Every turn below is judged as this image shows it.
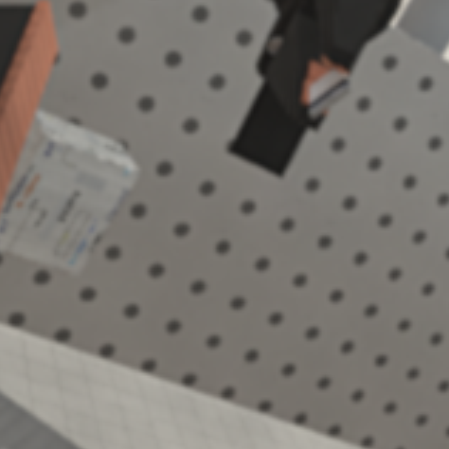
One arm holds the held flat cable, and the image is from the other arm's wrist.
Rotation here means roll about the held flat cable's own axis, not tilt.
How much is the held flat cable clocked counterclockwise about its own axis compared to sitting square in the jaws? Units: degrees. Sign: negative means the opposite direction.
-26
